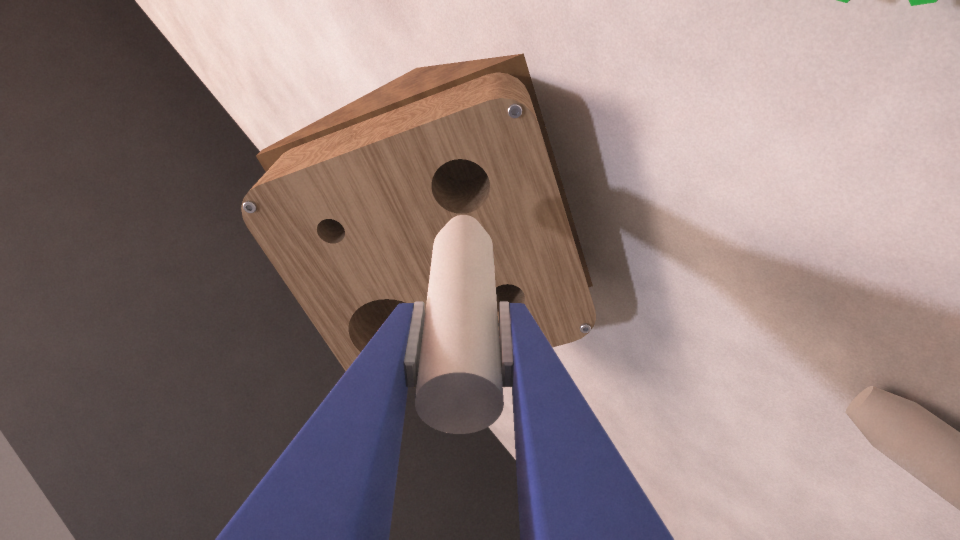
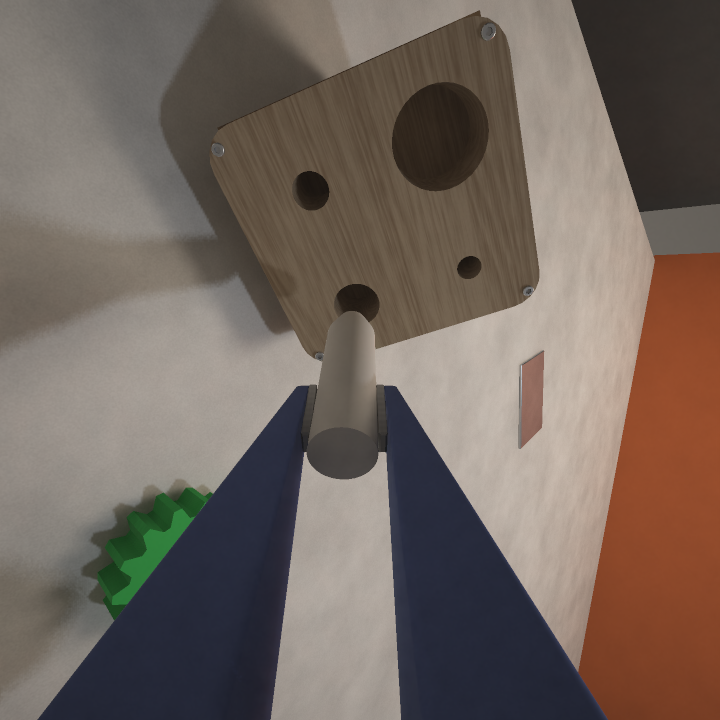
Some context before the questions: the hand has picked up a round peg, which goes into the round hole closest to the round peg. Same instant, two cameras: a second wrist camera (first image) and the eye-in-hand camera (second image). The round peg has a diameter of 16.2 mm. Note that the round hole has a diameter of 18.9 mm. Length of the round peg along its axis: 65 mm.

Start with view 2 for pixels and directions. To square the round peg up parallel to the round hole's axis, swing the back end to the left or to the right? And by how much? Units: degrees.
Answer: right, 1°
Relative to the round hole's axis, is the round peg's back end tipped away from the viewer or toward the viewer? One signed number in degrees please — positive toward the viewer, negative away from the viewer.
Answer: 1
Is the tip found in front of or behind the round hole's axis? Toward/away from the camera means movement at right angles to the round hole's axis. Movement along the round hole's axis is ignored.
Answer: in front
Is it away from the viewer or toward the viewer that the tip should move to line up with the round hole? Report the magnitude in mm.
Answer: away, 3.4 mm
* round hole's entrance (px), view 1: x=460, y=187
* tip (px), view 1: x=463, y=230
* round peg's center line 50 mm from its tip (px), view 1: x=460, y=349
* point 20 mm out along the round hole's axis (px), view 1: x=458, y=215
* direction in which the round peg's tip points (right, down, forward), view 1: [-0.01, -0.55, 0.84]
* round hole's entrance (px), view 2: x=356, y=305
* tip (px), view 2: x=352, y=323
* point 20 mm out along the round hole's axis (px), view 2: x=356, y=328
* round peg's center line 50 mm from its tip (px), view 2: x=345, y=412
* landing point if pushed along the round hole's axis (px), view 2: x=353, y=297
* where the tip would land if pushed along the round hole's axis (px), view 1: x=465, y=197
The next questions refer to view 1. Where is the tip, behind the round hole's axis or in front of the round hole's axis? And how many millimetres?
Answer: behind, 3.3 mm
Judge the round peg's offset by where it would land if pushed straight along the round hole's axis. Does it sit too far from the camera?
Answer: Yes.
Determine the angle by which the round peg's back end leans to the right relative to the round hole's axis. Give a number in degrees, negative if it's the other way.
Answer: 1
